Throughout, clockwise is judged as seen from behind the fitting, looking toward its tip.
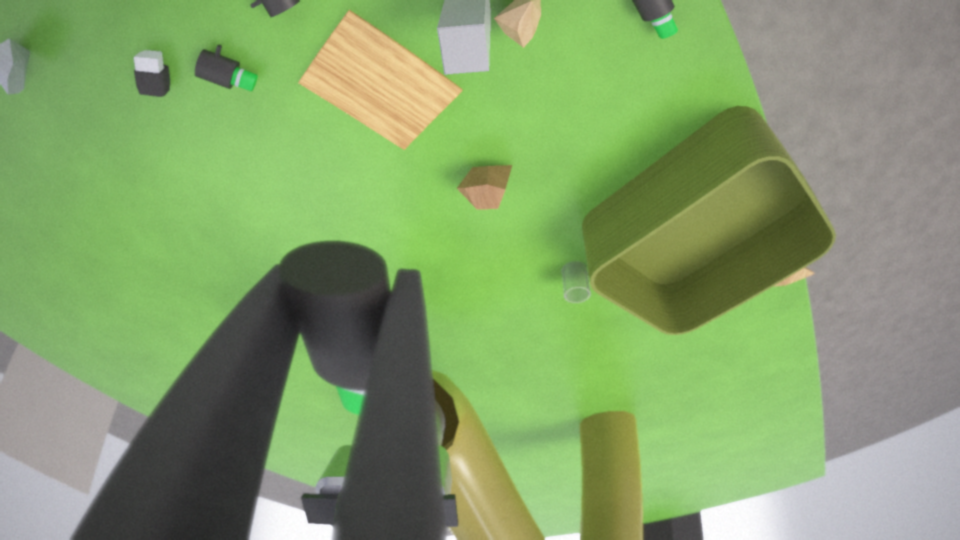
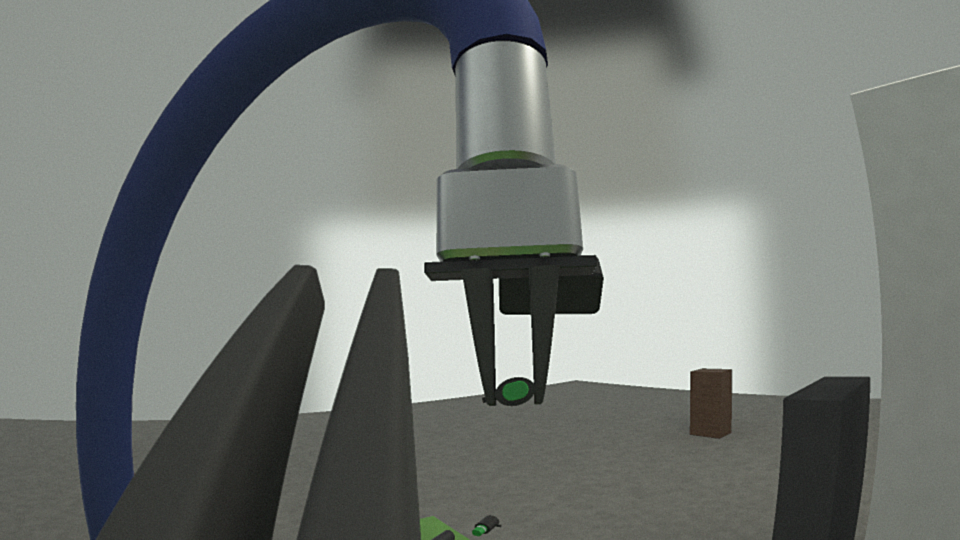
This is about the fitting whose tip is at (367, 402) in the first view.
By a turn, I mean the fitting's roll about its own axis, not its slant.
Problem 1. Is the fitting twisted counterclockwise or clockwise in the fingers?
Clockwise

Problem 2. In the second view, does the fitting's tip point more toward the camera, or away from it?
Toward
